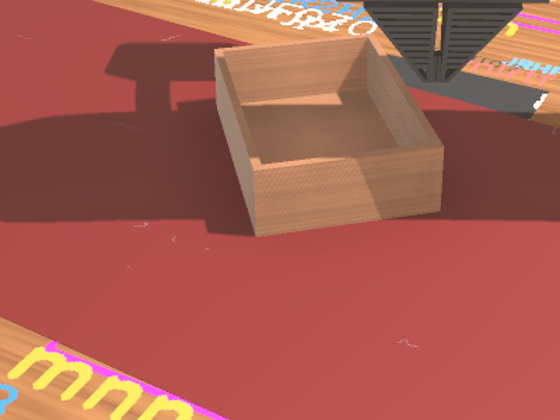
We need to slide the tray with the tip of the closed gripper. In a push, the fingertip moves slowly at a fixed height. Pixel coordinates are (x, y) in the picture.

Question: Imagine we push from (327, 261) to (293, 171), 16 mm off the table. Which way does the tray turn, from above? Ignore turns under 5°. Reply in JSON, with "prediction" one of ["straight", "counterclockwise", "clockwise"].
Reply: {"prediction": "clockwise"}

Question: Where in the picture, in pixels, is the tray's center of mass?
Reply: (320, 134)

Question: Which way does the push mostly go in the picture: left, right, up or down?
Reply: up
